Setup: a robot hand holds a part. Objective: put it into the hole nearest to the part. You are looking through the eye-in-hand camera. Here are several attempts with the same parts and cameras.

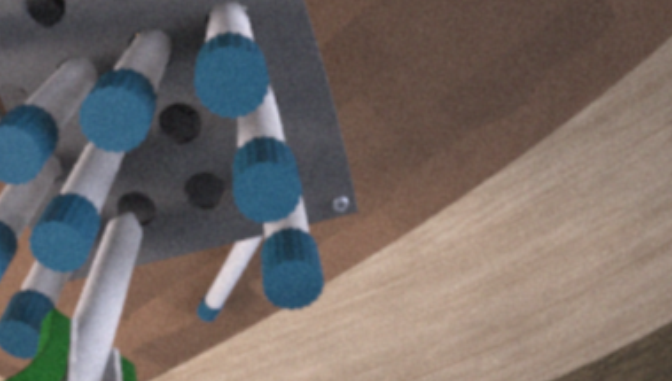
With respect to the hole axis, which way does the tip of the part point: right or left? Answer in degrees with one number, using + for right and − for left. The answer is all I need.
0
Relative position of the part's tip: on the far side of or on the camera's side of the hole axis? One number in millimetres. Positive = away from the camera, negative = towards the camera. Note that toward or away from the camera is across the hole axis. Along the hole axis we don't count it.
2.9
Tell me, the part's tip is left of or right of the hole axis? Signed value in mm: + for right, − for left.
-1.3
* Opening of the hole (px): [135, 209]

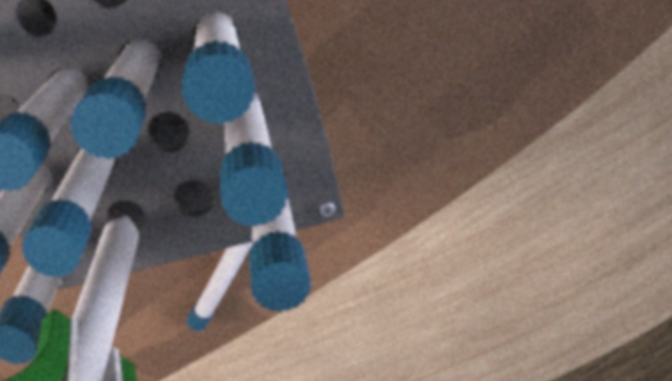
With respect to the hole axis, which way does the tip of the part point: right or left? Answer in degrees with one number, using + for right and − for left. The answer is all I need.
0
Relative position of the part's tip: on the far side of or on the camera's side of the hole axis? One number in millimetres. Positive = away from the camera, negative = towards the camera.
0.2
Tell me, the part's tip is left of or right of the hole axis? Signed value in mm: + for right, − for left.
0.1
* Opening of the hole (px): [125, 217]

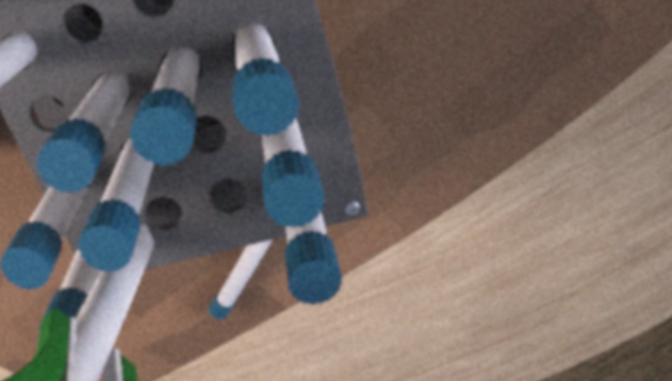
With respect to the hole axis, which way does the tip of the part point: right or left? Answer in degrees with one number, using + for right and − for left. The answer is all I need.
5
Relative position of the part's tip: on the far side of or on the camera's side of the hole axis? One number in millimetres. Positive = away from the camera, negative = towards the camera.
-0.8
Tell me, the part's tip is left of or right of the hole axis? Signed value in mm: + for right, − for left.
-5.8
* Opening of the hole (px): [163, 213]

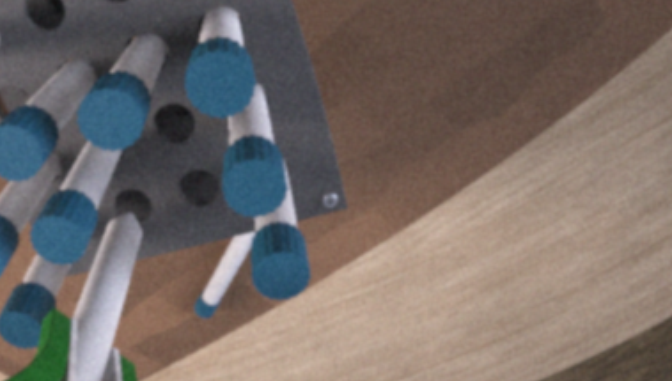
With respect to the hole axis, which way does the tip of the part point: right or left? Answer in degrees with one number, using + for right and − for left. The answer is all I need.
0
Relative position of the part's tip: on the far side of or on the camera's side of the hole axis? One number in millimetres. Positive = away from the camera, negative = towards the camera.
0.0
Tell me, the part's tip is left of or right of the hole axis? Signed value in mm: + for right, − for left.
0.0
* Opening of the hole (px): [132, 206]

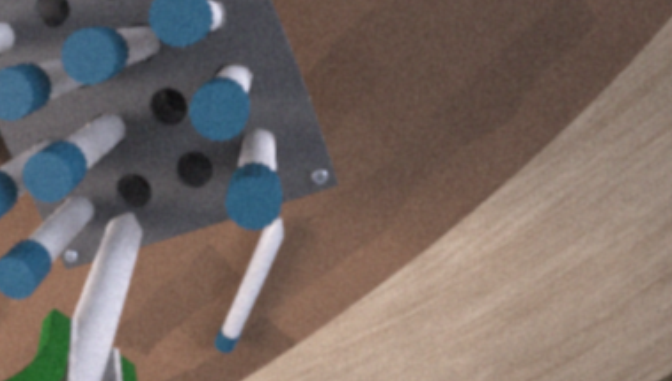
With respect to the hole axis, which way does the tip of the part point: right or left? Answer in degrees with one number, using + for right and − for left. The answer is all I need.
-5
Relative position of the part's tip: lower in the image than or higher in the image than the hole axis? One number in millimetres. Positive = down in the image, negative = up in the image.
2.1
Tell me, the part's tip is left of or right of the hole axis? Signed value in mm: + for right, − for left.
3.3
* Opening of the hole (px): [133, 191]
